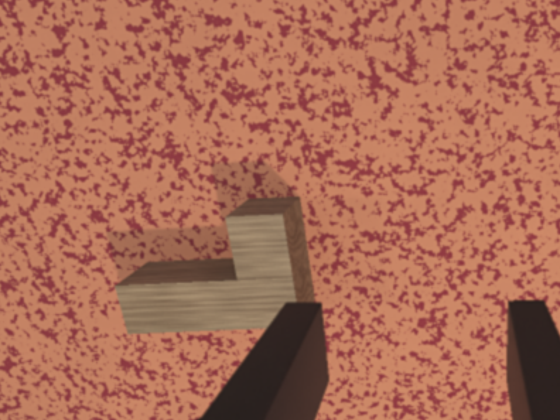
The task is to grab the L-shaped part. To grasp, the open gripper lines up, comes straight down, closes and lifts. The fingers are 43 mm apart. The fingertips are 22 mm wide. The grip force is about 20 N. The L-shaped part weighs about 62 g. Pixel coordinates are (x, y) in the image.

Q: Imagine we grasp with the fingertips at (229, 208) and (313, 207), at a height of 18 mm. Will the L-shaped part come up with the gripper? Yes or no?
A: Yes
